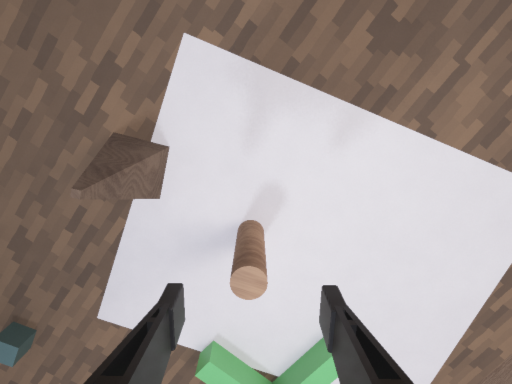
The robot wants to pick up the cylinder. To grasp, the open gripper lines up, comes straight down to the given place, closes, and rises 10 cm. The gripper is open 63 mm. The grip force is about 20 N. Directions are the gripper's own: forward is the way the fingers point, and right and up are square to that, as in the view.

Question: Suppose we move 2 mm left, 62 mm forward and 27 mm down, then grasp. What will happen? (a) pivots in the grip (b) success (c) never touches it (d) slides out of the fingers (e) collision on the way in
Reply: b
